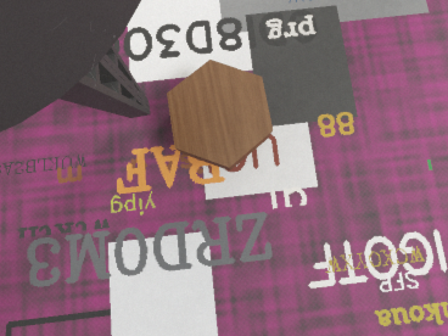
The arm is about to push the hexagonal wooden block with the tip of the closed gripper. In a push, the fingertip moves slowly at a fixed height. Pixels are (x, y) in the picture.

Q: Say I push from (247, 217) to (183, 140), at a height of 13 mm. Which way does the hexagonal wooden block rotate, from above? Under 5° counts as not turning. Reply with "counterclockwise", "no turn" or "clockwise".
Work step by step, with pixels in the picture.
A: In the picture, it goes mostly up.
The center of mass is at (220, 117).
The push's line passes left of the center of mass.
Pushing up, left of the center of mass, turns it clockwise.
Answer: clockwise
